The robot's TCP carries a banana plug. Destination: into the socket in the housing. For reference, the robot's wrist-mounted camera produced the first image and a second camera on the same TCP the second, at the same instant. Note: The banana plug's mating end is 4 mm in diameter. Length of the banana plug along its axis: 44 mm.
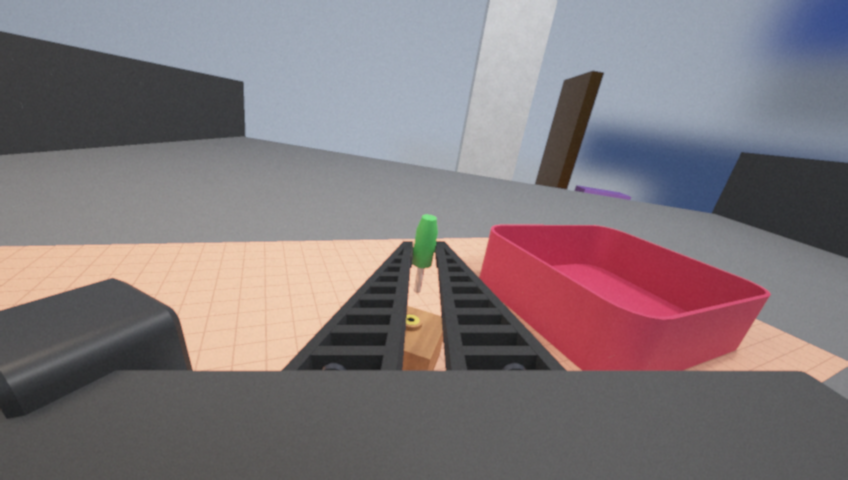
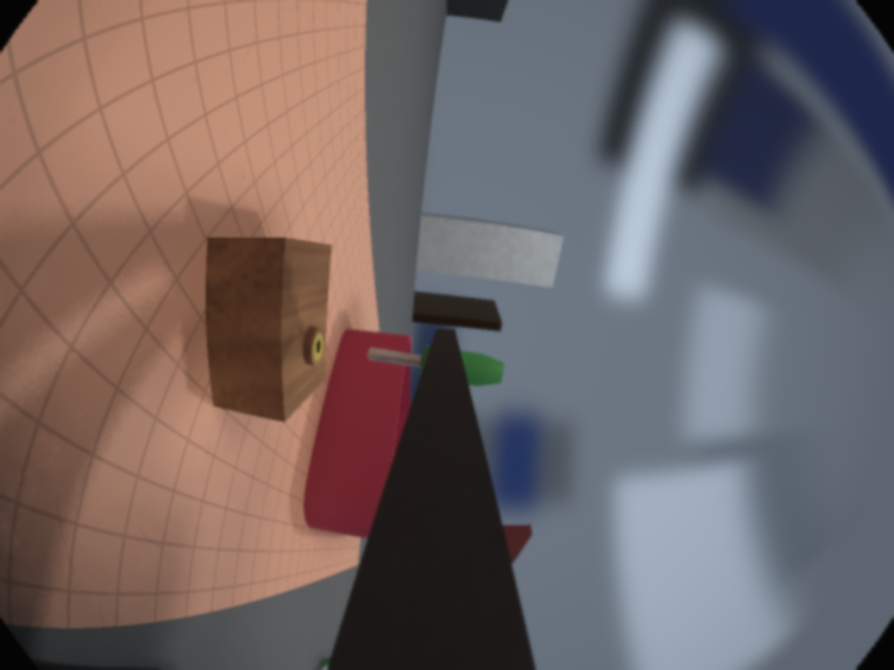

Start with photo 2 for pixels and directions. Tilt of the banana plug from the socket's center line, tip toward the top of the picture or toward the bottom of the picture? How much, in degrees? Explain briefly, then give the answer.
Tip at (368, 353)
30 mm back along its center line: (459, 367)
If it were straight, that would be at (459, 363)
The difference has a component of 3.8 px toward the bottom of the picture
At about 3.09 px/mm, that's 3.8 / 3.09 = 1.2 mm
Its back end leans asin(1.2 / 30) = 2° that way, so its tip points toward the top of the picture
Answer: 2° up
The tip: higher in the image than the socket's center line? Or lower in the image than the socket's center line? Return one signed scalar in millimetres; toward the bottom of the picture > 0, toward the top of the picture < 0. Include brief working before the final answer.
Tip at (368, 353), socket at (318, 346)
Gap along the axis ≈ 17.5 mm
Pushed straight in, it lands at (319, 347)
Its miss has a component of 0.8 px toward the bottom of the picture
Scale that way ≈ 2.98 px/mm
Offset = 0.8 / 2.98 = 0.3 mm
Answer: +0.3
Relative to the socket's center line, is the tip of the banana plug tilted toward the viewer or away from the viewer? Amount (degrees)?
4° away
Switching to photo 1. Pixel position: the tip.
(417, 291)
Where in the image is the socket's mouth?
(411, 319)
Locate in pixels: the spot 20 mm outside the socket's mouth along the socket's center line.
(416, 288)
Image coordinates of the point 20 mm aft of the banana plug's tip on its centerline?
(422, 259)
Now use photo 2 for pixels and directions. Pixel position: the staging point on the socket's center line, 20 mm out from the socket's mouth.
(375, 353)
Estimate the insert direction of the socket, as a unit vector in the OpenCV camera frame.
[-0.99, -0.11, -0.05]
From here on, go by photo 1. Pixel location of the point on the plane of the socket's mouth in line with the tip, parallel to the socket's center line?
(412, 319)
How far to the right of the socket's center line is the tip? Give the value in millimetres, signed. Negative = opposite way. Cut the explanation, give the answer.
+0.7
